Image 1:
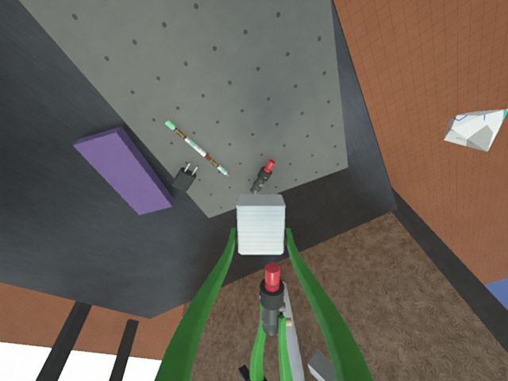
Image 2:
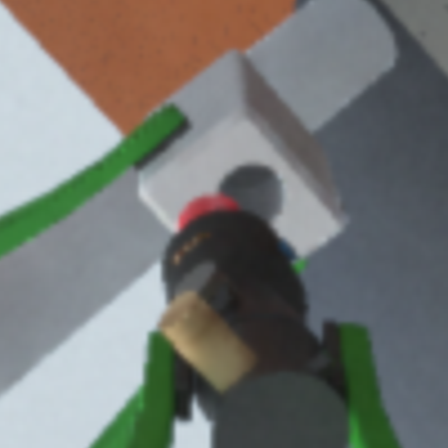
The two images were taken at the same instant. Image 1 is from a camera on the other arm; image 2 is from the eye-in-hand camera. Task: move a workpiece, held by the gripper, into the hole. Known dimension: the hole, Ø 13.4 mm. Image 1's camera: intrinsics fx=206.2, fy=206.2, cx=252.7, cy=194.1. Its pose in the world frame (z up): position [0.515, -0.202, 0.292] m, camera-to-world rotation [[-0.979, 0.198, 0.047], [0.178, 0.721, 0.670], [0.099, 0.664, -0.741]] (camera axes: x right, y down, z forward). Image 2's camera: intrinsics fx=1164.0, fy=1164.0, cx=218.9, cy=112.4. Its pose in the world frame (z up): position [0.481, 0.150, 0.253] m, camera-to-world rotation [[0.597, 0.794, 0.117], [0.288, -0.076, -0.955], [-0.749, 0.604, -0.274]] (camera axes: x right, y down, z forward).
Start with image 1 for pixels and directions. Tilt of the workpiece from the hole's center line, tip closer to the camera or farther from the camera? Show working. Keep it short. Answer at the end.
Tip at [272, 267]
50 mm back along its center line: [271, 312]
If it were straight, that would be at [271, 317]
The difference has a component of 5.2 px farther from the camera
At about 0.95 px/mm, that's 5.2 / 0.95 = 5.5 mm
Its tail end leans asin(5.5 / 50) = 6° that way, so its tip points closer to the camera
=> Closer
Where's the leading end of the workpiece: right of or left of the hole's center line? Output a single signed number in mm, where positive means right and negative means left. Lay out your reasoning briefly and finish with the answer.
Tip at [272, 267], hole at [262, 243]
Gap along the axis ≈ 18.8 mm
Pushed straight in, it lands at [272, 246]
Its miss has a component of 10.6 px right
Scale that way ≈ 1.28 px/mm
Offset = 10.6 / 1.28 = 8.3 mm
=> +8.3
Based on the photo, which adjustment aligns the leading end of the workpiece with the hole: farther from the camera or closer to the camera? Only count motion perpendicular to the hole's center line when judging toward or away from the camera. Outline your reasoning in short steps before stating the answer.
Image 1: tip at [272, 267], hole at [262, 243]
Image 2: tip at [210, 224], hole at [252, 196]
Let g be the gap along the axis, d the offset away from image 1's camera, and s the offset to the right in image 1
s ≈ 8.3 mm
In image 1 it looks 18.6 mm out along the axis: 0.87 g - 0.5 d + 0.01 s = 18.6
In image 2 it looks -8.0 mm across the axis (right is positive): 0.85 d - 0.53 s = -8.0
Solving: g = 18.8 mm, d = -4.2 mm
=> Farther
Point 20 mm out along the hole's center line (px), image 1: [262, 265]
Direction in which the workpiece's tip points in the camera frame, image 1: [-0.02, -0.92, -0.38]
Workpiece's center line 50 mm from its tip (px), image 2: [255, 361]
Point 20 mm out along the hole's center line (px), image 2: [260, 243]
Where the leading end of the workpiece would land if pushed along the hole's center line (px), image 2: [206, 181]
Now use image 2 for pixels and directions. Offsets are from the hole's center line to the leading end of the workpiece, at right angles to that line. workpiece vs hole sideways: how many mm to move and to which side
8.3 mm, right
